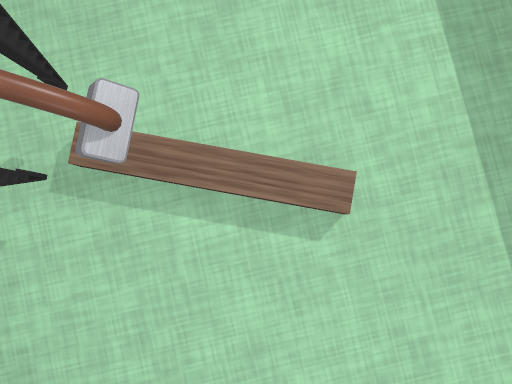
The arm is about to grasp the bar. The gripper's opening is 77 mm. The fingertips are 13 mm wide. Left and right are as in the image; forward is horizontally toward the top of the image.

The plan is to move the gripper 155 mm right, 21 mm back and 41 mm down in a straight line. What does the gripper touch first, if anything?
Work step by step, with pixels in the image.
Path of the gripper's tip: [50, 131] to [227, 161]
Height above the table: 59 mm to 18 mm
Nothing is in the way.
Answer: Nothing
